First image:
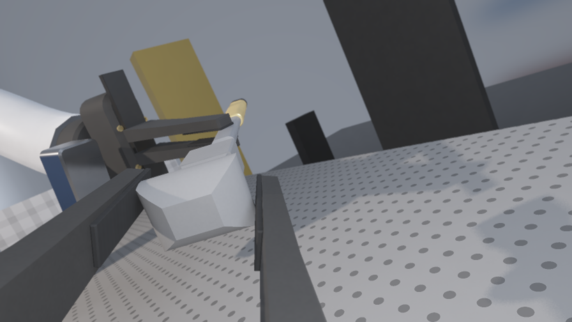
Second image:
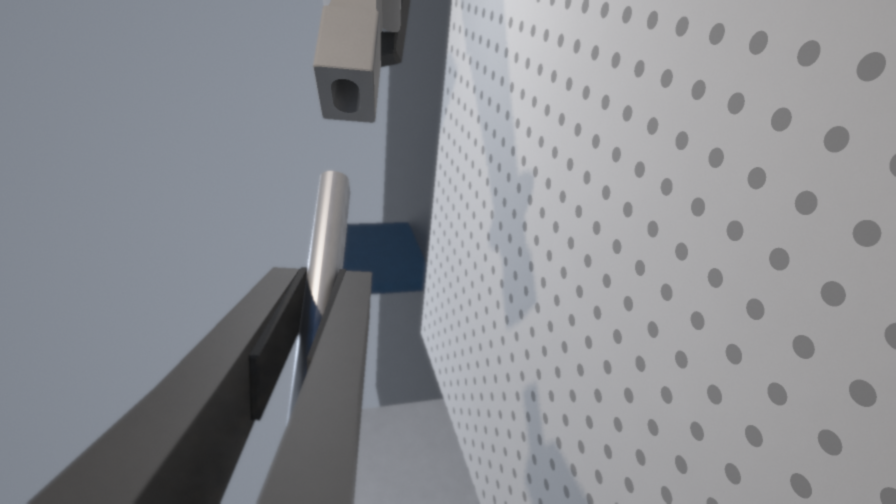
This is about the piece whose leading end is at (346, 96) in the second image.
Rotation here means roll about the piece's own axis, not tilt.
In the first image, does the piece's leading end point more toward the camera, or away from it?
Away
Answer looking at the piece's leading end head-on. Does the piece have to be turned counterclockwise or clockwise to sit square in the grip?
Counterclockwise
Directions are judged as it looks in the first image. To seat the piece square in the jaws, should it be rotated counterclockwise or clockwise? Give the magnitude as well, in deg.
Clockwise, 21°
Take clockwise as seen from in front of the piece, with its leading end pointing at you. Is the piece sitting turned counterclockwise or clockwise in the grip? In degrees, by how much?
Clockwise, 21°
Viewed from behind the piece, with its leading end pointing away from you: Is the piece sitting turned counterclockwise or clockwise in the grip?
Counterclockwise
